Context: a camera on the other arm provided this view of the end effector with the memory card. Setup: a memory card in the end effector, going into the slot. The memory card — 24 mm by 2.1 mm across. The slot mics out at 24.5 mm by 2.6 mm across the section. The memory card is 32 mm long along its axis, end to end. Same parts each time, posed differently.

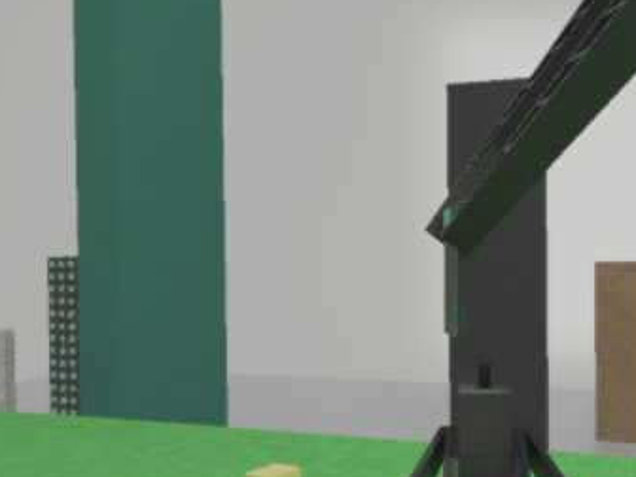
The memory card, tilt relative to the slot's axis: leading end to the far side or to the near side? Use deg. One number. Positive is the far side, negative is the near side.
-8

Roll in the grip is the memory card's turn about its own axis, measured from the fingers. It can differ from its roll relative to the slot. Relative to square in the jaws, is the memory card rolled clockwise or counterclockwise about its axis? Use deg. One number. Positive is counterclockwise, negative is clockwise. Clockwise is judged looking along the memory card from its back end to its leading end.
0

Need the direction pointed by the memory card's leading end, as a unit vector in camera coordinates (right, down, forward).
[-0.01, 1.00, -0.04]

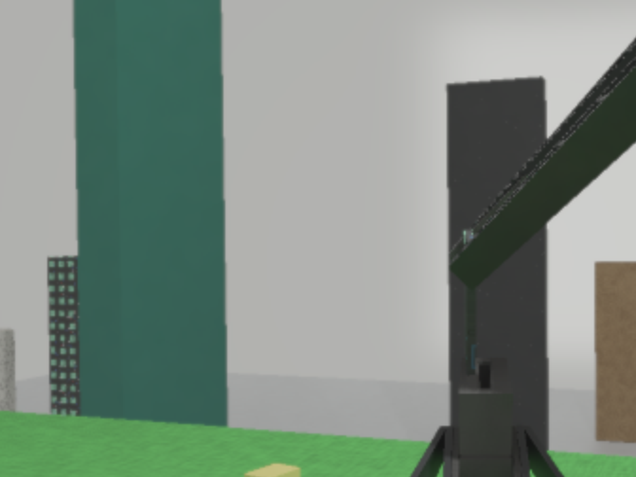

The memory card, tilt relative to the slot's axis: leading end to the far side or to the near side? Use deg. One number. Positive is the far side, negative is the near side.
2

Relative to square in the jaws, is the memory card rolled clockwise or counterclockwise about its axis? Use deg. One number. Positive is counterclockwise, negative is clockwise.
0

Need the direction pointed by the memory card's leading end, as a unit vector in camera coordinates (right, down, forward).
[0.00, 0.99, 0.14]

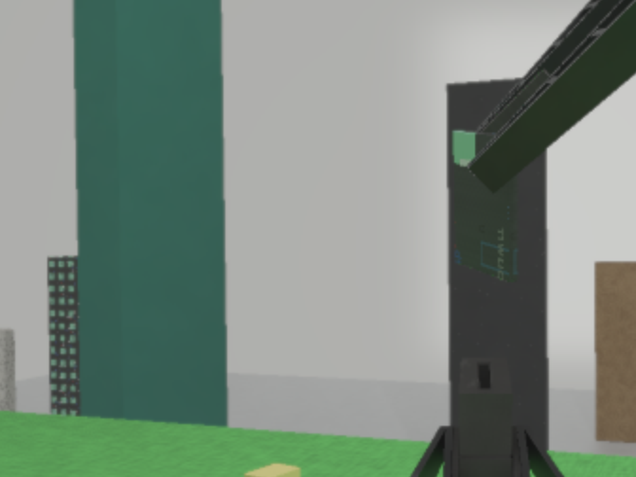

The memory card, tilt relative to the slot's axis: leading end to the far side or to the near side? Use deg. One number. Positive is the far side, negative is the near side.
7

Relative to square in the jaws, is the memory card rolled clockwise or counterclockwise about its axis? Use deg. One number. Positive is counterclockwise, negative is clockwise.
24

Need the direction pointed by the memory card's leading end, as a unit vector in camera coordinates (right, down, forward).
[0.01, 0.98, 0.22]

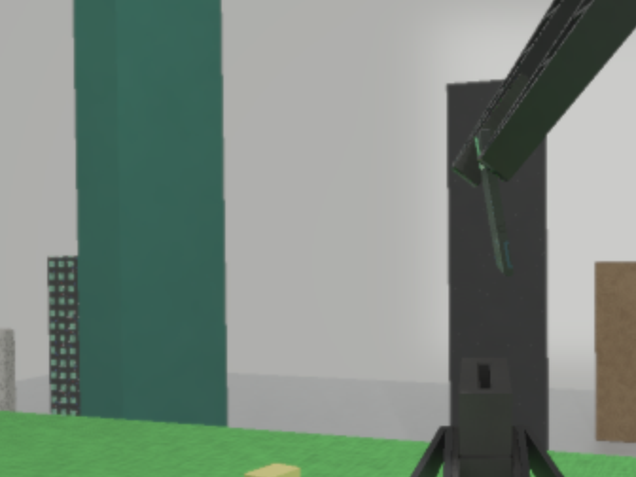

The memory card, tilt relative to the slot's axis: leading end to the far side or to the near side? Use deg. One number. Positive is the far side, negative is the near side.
0

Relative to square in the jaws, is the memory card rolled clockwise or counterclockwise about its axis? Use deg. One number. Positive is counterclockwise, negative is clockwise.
-11

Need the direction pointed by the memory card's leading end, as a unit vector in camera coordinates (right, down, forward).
[0.17, 0.98, 0.09]

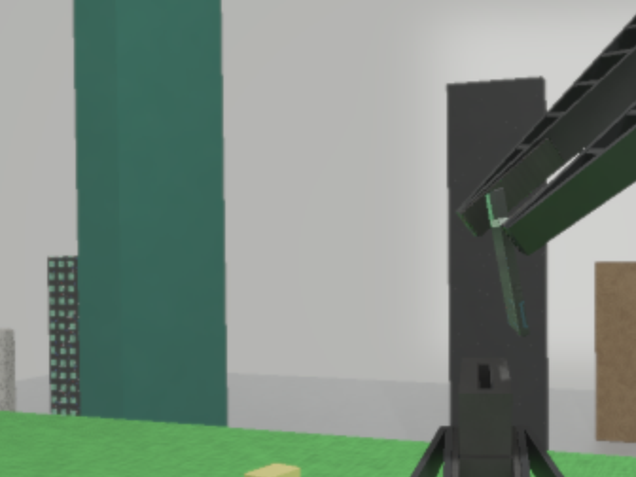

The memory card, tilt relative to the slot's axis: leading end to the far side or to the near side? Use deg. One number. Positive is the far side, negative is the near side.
-3

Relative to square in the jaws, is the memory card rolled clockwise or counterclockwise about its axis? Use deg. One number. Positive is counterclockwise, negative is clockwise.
-16

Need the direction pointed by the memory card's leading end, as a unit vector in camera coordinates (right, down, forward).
[0.18, 0.98, 0.04]

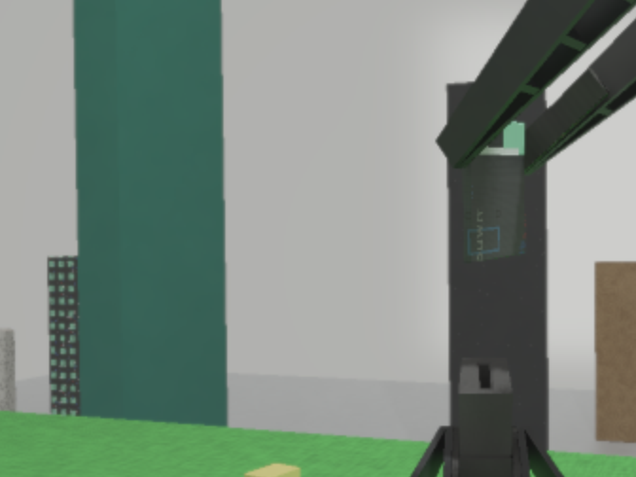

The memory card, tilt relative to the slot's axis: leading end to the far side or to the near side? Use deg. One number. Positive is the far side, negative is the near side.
0

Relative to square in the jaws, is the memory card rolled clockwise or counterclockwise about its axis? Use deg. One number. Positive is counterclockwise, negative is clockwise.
0

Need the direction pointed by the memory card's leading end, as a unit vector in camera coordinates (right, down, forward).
[0.01, 0.99, 0.10]

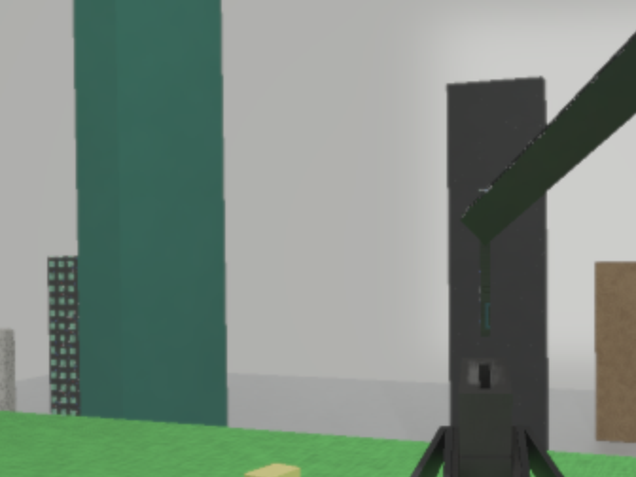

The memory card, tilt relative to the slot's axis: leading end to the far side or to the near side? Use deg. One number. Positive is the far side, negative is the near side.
0

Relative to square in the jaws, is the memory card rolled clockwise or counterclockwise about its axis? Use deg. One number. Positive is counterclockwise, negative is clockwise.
0

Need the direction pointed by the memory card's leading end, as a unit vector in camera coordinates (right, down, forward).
[0.00, 0.99, 0.10]

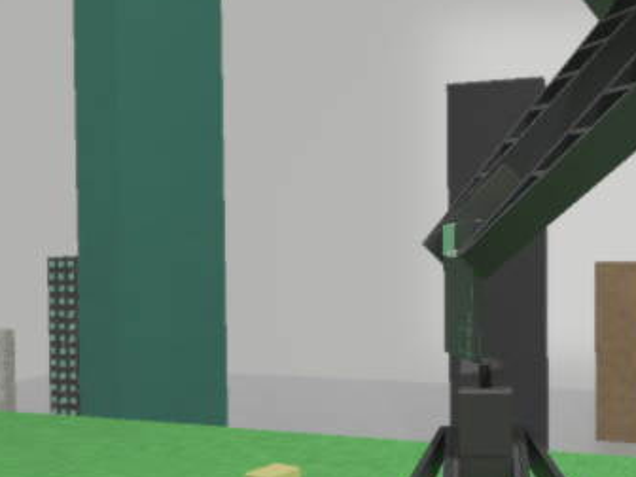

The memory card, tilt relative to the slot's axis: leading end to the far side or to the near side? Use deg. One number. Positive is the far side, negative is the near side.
-6

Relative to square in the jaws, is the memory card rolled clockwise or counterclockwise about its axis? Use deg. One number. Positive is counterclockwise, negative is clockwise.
0

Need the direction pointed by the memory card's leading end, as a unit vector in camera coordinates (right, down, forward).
[0.01, 1.00, 0.00]
